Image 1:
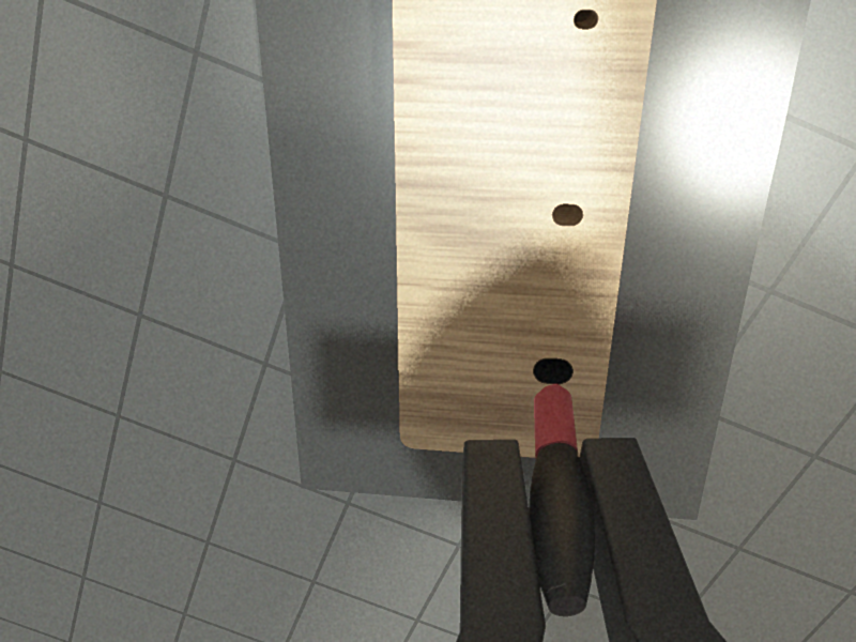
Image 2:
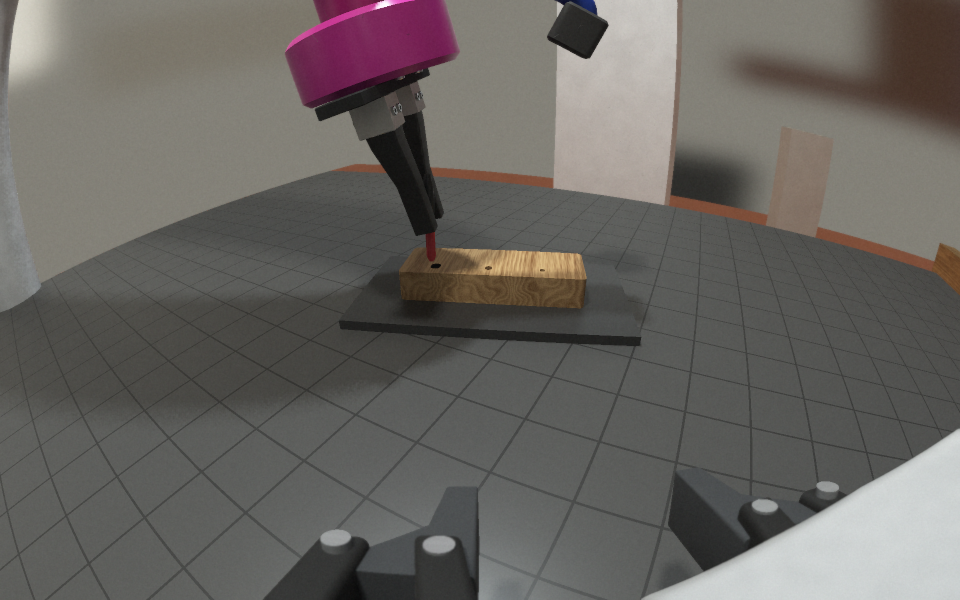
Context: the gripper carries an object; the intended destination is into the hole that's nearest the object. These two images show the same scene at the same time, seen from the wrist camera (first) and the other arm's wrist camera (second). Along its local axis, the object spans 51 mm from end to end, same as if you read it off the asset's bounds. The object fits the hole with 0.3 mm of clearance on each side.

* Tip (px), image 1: (552, 391)
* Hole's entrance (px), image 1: (553, 371)
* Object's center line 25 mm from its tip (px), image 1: (558, 475)
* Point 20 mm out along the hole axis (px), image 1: (557, 432)
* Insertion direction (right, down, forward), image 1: [0.12, -0.44, 0.89]
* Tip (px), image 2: (431, 260)
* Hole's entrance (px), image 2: (435, 265)
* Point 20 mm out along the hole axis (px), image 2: (434, 233)
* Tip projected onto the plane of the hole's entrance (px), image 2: (431, 265)
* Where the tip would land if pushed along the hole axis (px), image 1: (551, 382)
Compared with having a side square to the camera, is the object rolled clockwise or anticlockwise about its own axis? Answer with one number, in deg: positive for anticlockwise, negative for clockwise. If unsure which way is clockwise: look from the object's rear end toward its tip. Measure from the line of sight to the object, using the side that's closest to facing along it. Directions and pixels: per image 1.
14
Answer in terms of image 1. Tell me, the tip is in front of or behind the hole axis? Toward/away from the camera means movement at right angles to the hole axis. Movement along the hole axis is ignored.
Behind
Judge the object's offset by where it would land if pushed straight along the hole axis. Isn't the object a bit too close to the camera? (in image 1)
No
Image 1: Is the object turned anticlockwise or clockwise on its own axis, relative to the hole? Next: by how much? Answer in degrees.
22° anticlockwise
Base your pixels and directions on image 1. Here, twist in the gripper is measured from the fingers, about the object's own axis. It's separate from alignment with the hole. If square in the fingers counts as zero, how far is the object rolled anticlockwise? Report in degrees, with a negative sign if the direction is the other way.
21
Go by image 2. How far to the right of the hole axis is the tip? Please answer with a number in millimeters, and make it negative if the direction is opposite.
-2.3
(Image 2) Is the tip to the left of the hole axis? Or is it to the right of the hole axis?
Left
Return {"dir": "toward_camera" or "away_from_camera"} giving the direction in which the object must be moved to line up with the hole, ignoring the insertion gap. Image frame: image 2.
{"dir": "toward_camera"}
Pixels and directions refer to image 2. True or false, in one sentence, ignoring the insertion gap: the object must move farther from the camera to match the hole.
False, it must not move farther from the camera.
